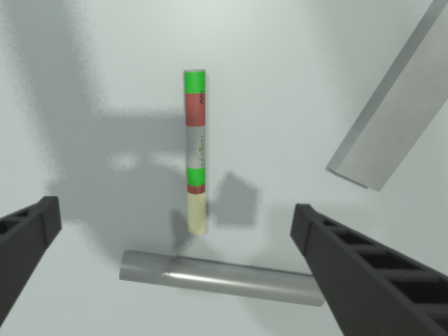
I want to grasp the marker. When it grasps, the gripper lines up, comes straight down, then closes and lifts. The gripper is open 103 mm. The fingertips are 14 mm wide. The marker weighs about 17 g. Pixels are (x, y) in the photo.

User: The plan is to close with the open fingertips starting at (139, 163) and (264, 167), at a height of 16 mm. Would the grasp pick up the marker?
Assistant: No
